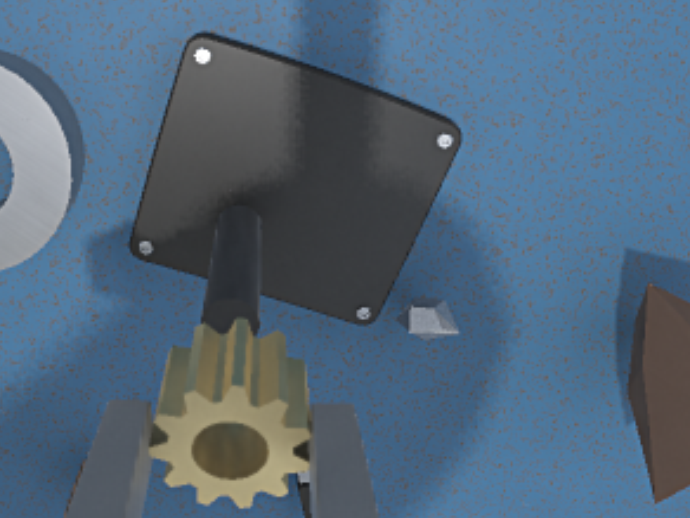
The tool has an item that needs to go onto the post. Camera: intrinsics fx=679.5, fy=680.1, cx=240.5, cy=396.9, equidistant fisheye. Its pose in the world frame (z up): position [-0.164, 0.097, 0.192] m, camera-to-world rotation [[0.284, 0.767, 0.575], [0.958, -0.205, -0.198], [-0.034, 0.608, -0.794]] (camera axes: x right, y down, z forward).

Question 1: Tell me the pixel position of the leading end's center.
(235, 380)

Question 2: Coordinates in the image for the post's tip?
(230, 324)

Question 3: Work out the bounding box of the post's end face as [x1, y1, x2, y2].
[200, 298, 259, 349]

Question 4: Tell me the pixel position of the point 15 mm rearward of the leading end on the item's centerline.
(231, 429)

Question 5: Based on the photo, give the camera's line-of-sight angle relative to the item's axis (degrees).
36

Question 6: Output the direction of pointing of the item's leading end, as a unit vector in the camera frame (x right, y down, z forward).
[0.04, -0.61, 0.79]

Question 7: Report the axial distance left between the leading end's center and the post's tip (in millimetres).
19.4

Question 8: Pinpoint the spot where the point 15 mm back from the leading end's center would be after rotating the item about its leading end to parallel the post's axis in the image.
(231, 429)

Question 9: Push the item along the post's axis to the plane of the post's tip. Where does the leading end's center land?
(238, 328)

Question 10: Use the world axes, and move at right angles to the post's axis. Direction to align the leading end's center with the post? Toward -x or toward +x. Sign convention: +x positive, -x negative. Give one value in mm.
-1.6

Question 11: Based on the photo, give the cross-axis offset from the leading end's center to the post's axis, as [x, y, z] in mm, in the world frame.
[-1.6, -1.5, 0.0]

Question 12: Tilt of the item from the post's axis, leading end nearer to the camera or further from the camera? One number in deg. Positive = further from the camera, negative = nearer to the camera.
0

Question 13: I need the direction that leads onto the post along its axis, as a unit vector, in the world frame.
[0.00, 0.00, -1.00]

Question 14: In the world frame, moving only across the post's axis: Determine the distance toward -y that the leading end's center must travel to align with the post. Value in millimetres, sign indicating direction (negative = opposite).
1.5

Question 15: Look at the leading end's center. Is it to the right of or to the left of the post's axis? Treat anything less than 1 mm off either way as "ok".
right

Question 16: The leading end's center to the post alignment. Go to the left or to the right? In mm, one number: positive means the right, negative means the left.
-2.0

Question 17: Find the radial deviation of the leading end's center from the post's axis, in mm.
2.2
